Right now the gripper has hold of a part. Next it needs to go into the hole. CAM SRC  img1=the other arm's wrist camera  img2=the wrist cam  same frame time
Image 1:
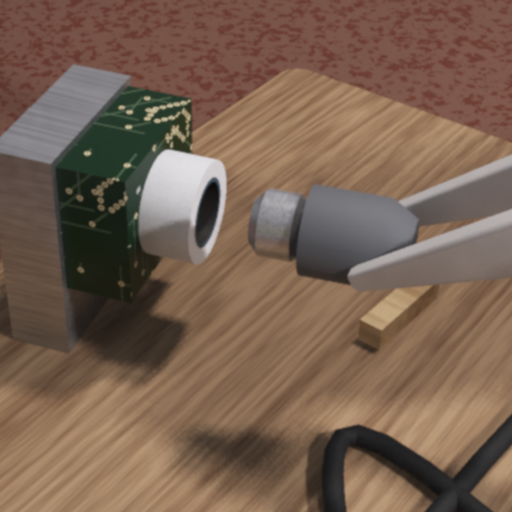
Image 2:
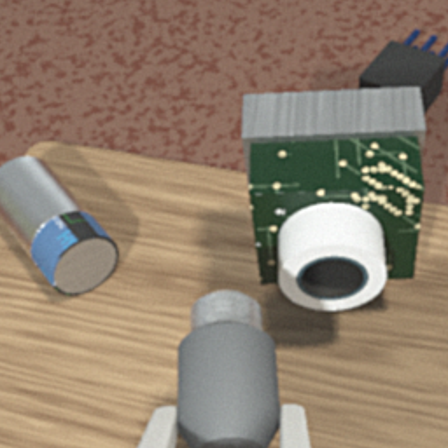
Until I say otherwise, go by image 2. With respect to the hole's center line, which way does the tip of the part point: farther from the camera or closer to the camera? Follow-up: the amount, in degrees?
0.2° farther

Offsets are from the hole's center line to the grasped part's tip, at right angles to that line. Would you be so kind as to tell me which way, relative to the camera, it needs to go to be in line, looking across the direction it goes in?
Away from the camera

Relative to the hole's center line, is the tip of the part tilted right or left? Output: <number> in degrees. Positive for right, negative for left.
-3.4

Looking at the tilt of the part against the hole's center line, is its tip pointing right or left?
Left

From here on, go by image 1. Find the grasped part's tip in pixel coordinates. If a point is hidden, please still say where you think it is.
[254, 220]

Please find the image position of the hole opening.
[207, 212]

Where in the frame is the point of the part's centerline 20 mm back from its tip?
[330, 234]

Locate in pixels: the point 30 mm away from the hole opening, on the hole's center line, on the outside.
[307, 234]

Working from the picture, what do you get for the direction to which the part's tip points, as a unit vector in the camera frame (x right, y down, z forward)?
[-0.97, -0.19, 0.16]

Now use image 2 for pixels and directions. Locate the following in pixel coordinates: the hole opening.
[332, 278]

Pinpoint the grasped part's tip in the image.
[225, 304]

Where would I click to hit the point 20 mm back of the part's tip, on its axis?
[227, 372]

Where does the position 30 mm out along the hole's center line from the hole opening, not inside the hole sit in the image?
[337, 367]

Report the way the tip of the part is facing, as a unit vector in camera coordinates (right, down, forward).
[-0.07, -0.82, 0.57]

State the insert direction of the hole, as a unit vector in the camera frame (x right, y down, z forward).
[-0.01, -0.82, 0.57]

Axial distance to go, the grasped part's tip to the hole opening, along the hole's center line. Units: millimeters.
23.2 mm

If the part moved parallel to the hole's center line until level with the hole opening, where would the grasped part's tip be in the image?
[228, 234]

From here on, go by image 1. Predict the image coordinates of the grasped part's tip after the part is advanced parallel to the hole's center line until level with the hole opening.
[170, 201]

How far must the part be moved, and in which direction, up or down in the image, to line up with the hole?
0.7 mm down

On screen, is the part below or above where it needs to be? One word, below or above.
above
